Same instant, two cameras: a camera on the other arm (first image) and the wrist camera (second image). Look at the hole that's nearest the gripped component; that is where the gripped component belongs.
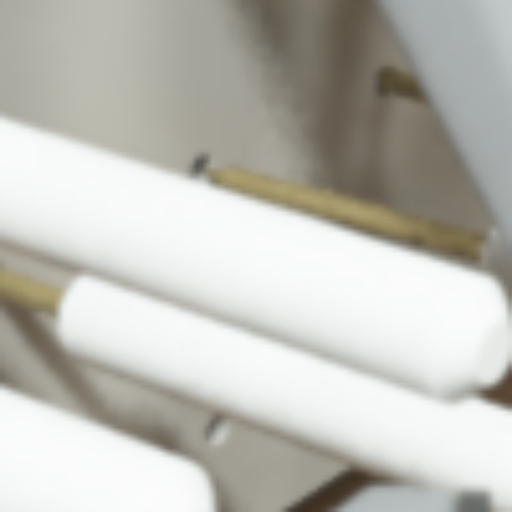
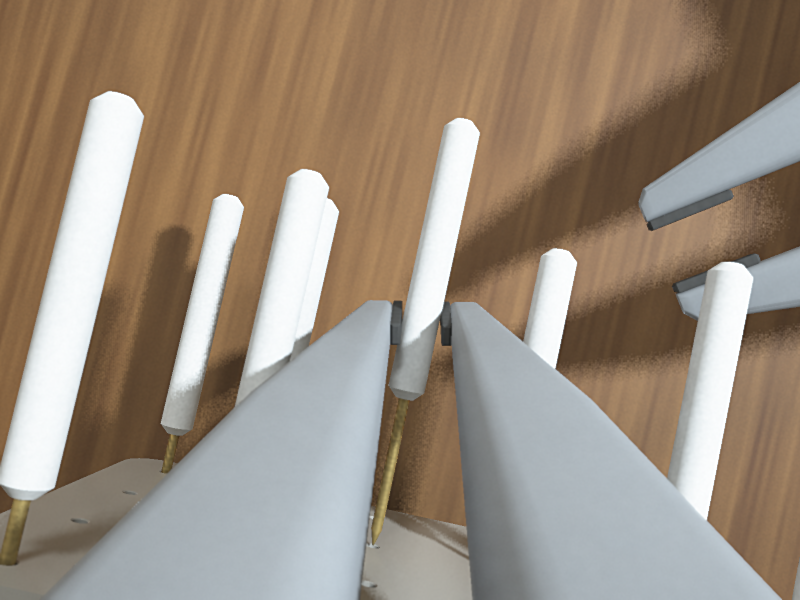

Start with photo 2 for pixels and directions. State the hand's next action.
Swing the gripped component's tail end 2° away from the camera, pivoting on its tip. Then slide it straight in.
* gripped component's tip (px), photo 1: (203, 171)
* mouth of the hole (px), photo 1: (202, 171)
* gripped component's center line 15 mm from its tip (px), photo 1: (356, 213)
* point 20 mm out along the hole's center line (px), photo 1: (409, 238)
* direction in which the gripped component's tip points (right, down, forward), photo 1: [-0.81, -0.27, 0.52]
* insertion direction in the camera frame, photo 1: [-0.81, -0.30, 0.50]
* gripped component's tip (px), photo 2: (373, 545)
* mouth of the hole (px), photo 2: (372, 545)
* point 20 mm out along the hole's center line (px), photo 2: (395, 438)
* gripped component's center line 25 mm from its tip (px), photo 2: (401, 412)
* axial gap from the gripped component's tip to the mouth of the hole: 0.2 mm
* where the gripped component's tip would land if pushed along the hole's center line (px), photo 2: (372, 546)
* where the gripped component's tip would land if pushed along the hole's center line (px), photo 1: (202, 171)
